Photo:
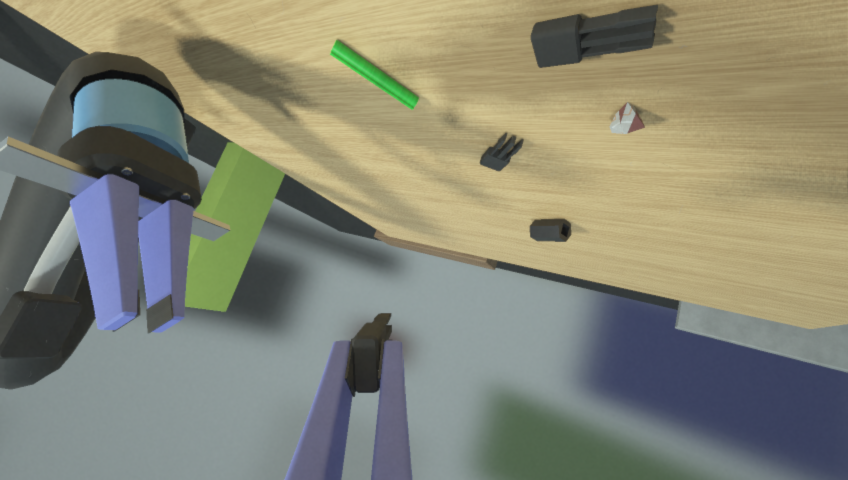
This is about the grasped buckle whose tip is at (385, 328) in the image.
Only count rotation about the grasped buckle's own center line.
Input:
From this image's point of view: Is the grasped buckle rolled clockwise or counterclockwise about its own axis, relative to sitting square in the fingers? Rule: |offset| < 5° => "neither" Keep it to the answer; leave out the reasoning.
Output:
neither
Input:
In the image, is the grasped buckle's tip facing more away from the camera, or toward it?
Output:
Away
